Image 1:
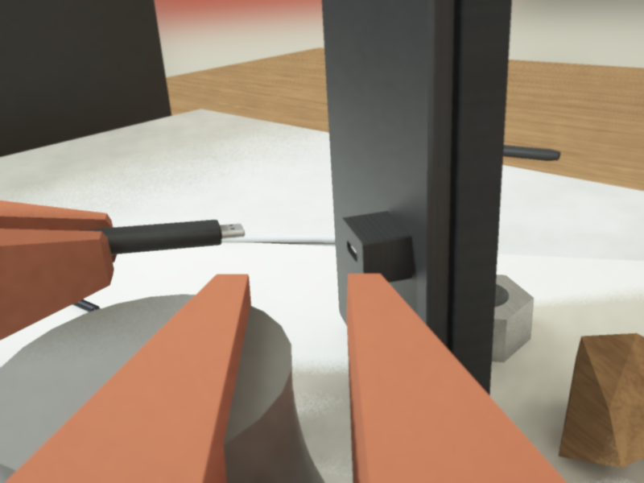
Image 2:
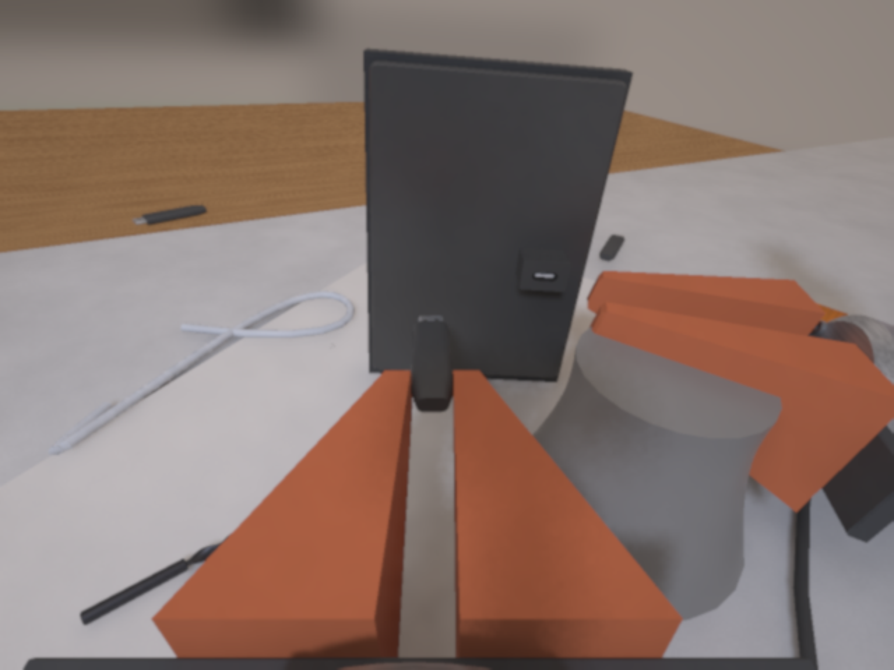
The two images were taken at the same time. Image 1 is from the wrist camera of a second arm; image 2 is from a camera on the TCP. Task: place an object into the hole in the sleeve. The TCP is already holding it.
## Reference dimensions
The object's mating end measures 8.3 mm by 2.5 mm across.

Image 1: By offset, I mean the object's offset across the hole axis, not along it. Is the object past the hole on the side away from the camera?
Yes
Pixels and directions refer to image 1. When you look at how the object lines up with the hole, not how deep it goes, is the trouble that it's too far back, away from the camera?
Yes
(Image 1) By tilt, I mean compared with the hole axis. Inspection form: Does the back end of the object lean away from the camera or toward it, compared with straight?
The back end leans 3.2° toward the camera.
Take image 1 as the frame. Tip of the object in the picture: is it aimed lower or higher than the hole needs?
lower
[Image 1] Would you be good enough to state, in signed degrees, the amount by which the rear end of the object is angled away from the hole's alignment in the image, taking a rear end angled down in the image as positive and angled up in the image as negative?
-3.8°
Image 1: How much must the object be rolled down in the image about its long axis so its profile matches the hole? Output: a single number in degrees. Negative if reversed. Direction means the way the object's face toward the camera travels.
4.1
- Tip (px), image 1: (242, 230)
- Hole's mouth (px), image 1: (352, 251)
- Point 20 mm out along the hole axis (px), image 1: (271, 264)
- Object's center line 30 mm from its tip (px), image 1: (139, 238)
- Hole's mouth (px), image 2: (544, 276)
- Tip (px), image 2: (430, 318)
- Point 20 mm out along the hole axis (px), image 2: (555, 303)
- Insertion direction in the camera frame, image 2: [-0.01, -0.55, 0.83]
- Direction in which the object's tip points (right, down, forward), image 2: [-0.04, -0.48, 0.87]
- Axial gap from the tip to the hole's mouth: 21.9 mm
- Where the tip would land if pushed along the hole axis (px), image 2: (431, 287)
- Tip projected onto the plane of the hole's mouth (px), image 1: (313, 219)
